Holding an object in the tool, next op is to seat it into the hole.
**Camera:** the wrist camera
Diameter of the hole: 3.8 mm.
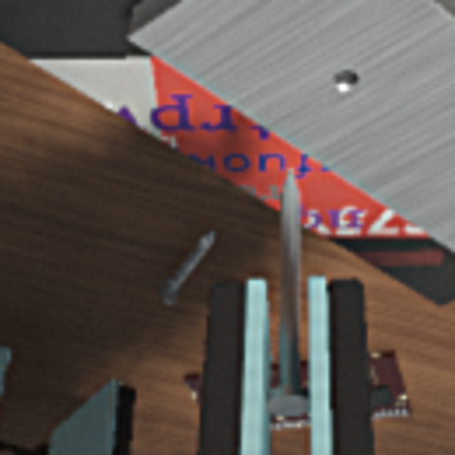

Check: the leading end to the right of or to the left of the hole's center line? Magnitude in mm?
left, 8.5 mm
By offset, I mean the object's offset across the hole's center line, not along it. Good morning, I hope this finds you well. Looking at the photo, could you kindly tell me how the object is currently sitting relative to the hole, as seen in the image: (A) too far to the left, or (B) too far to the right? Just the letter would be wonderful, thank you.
A
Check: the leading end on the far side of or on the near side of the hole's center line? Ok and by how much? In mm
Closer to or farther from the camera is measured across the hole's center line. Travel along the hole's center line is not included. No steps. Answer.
far side, 1.1 mm
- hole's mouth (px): (345, 80)
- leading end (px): (290, 168)
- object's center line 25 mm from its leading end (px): (289, 363)
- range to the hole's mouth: 14.3 cm
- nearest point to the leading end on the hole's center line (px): (350, 161)
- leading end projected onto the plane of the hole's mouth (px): (290, 86)
